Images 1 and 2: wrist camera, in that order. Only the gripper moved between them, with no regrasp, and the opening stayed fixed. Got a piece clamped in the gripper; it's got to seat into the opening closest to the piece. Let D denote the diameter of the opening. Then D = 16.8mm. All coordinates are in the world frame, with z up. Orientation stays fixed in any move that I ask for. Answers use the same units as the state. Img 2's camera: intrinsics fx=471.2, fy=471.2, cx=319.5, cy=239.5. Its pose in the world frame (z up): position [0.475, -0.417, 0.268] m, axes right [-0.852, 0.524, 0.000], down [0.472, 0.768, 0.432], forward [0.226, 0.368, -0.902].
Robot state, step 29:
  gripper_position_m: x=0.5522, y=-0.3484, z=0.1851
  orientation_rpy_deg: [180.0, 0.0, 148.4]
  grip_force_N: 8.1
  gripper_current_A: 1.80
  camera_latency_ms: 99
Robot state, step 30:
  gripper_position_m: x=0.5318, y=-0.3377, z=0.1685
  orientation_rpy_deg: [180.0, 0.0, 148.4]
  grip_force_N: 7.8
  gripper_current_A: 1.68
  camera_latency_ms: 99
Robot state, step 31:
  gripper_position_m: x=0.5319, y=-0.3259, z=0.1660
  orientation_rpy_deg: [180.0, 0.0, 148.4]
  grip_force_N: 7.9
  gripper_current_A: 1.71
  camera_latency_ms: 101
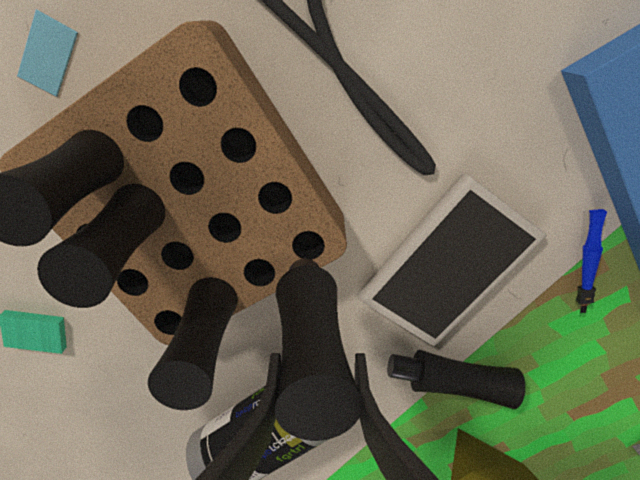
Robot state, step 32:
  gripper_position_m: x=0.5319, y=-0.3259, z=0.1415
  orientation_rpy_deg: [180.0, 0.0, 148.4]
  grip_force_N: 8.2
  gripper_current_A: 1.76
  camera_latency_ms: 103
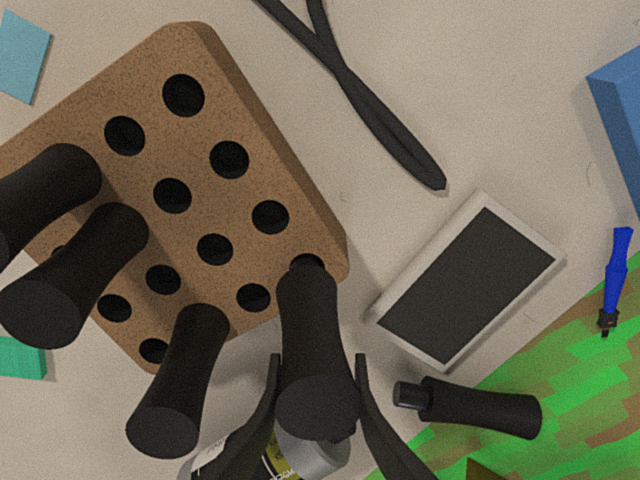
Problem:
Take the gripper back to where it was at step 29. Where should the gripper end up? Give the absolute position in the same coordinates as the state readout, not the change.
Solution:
x=0.5522, y=-0.3484, z=0.1851
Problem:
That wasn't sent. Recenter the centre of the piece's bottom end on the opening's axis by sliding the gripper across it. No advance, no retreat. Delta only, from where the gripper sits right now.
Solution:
x=-0.0017, y=-0.0003, z=0.0000
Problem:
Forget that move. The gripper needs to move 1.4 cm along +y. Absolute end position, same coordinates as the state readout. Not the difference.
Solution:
x=0.5319, y=-0.3119, z=0.1415
